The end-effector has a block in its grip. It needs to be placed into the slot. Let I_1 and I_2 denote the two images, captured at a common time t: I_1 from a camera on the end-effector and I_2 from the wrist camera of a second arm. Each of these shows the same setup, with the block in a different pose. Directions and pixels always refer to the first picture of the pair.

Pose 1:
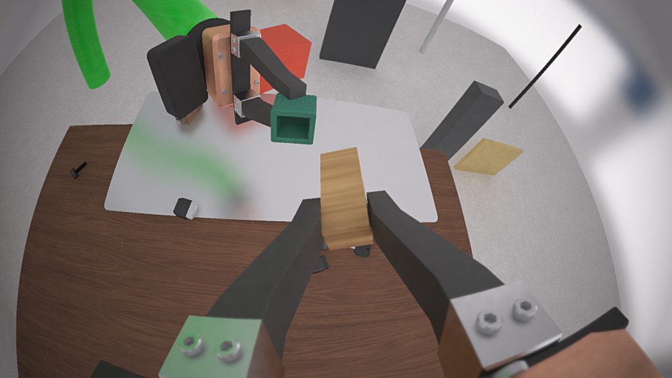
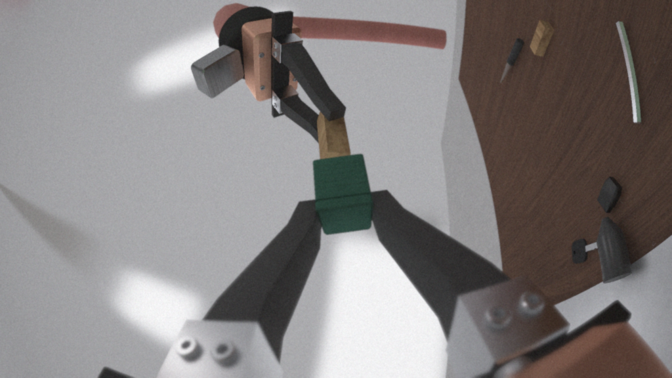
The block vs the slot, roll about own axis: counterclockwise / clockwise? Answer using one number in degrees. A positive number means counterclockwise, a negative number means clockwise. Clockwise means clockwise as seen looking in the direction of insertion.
21.0

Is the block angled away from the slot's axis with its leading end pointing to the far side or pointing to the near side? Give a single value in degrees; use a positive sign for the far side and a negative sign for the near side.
0.0

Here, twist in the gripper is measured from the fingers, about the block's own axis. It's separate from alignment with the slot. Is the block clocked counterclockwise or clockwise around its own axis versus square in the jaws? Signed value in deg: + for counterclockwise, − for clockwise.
6.9

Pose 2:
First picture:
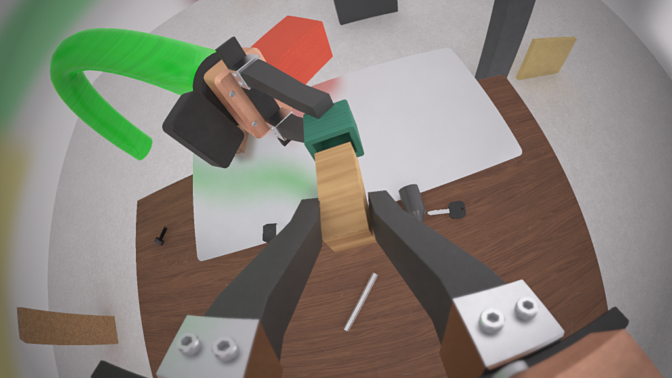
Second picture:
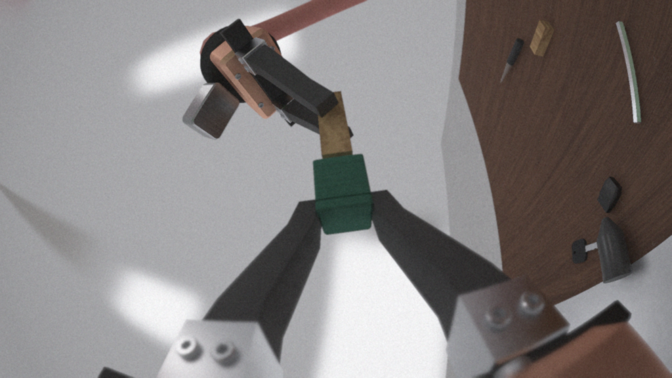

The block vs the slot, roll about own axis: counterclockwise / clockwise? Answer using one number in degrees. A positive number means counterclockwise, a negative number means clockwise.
0.0

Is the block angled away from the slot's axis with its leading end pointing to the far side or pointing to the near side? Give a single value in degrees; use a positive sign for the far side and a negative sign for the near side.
0.0

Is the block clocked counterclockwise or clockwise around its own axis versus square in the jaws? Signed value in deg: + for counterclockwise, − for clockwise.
14.2

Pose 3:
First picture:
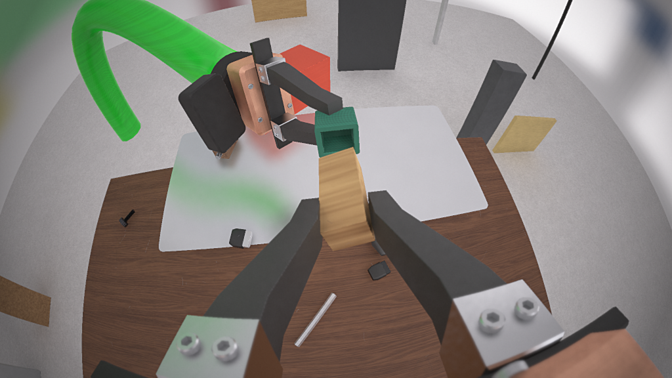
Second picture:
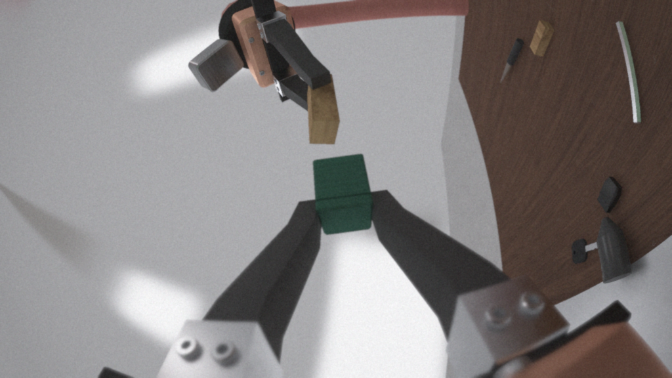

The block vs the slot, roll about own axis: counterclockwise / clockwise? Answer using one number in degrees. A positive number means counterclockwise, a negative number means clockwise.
14.3

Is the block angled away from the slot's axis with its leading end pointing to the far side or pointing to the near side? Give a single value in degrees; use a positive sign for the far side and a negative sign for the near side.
0.0

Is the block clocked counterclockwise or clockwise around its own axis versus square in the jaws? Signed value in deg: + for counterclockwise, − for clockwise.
14.3
